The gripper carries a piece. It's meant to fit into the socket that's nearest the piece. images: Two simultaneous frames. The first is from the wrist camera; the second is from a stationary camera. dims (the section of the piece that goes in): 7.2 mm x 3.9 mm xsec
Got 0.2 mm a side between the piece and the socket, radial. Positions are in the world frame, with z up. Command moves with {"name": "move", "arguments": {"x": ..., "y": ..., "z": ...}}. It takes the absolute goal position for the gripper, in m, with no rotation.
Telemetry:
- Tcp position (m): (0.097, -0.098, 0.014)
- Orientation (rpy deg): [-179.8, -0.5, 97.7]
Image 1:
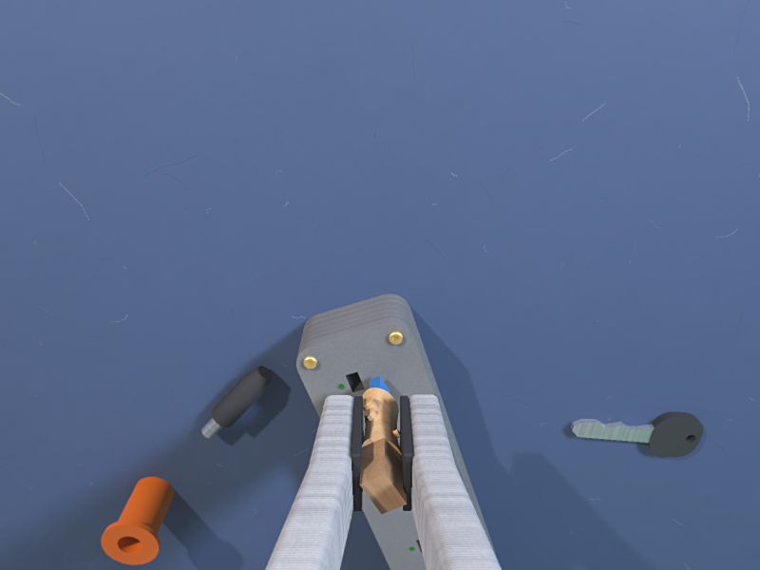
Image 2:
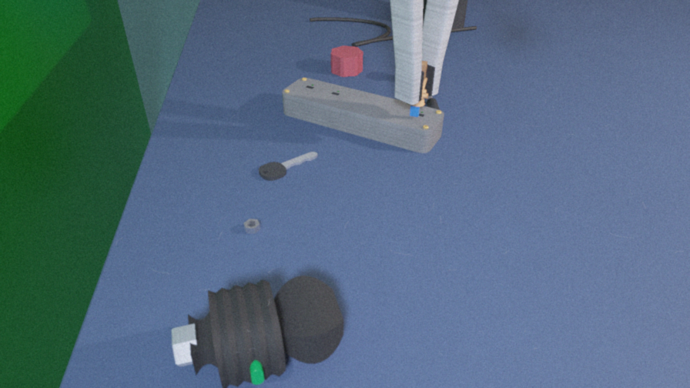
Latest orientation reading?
[-179.8, -0.5, 97.7]
